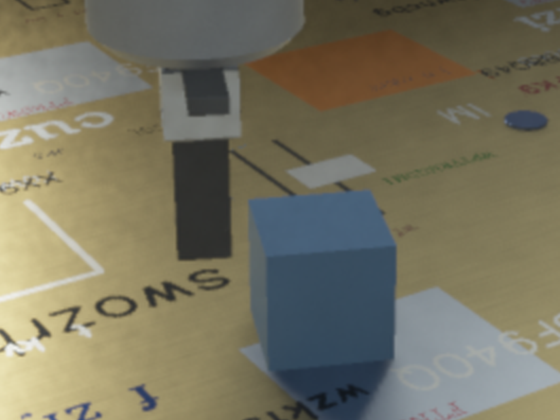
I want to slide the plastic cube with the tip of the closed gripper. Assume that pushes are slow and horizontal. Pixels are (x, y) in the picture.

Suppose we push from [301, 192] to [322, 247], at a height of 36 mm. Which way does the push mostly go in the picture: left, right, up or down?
down

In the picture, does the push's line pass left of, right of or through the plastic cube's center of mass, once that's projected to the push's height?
Through it

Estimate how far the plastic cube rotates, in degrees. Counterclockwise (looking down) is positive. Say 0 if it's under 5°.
0
